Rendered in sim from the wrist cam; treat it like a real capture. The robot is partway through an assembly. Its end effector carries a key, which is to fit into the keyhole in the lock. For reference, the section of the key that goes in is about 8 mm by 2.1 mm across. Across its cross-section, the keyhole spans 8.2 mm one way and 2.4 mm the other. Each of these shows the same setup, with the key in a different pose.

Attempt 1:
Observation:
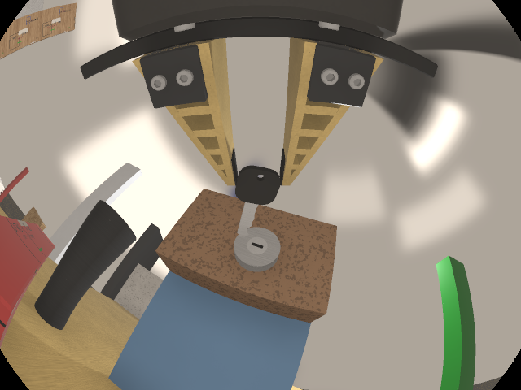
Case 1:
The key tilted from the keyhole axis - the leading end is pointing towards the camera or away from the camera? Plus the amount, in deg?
Towards, 3°

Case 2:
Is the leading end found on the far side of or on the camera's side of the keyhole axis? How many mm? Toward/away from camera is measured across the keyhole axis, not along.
Far side, 4.1 mm

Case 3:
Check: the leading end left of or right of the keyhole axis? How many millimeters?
Left, 10.2 mm

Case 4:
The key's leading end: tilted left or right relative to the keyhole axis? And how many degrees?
Left, 11°
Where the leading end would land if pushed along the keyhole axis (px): (242, 239)

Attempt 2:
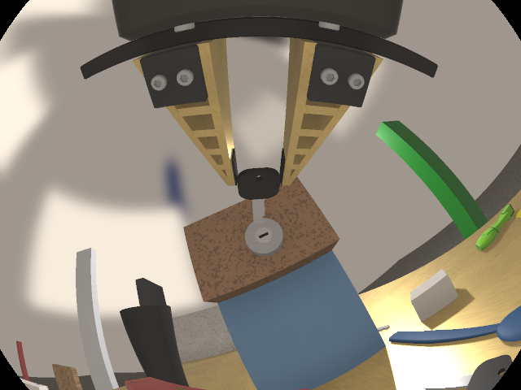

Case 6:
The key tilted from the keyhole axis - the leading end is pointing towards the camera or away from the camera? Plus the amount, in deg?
0°

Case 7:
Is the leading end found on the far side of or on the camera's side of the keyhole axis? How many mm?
0.0 mm

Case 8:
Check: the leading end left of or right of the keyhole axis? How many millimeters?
0.0 mm

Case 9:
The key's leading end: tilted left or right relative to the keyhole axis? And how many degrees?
Left, 9°
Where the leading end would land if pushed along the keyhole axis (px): (263, 235)

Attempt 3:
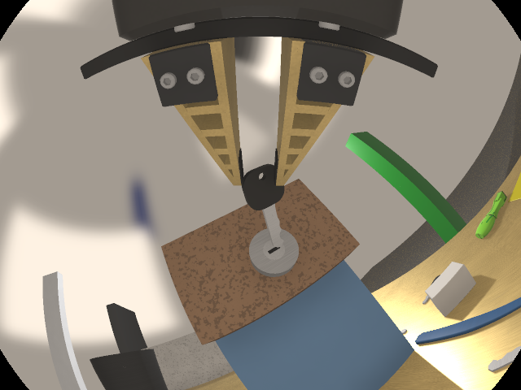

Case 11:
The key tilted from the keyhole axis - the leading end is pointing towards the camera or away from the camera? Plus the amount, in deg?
Towards, 21°

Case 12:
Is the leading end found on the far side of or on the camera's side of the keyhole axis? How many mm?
Far side, 2.8 mm

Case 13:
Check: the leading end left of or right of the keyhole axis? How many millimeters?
Right, 2.7 mm

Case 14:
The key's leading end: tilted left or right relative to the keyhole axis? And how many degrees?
Right, 16°
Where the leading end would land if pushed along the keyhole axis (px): (278, 246)

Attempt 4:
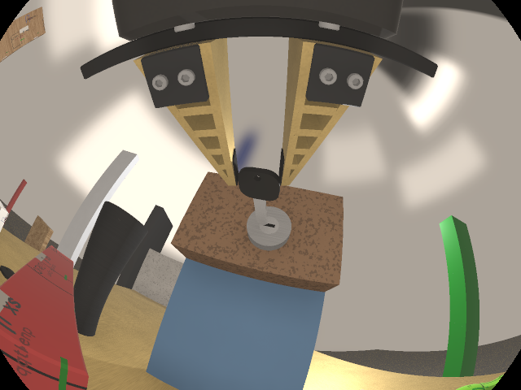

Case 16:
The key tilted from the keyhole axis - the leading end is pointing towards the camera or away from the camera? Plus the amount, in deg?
0°

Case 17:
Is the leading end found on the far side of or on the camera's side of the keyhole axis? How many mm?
Far side, 1.0 mm

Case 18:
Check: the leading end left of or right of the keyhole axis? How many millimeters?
Left, 4.4 mm

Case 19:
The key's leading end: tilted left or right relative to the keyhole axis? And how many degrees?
Right, 3°
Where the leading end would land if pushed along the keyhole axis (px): (262, 223)

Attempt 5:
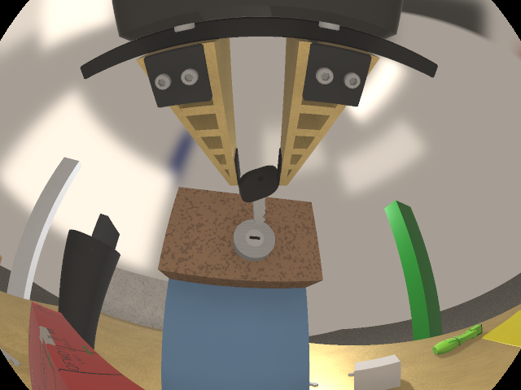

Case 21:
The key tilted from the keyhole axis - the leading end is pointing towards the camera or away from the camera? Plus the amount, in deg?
Away, 4°

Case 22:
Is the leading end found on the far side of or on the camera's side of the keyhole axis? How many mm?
Far side, 6.5 mm

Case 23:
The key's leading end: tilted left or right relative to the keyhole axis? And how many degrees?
Right, 10°
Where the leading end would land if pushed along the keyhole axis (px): (256, 230)
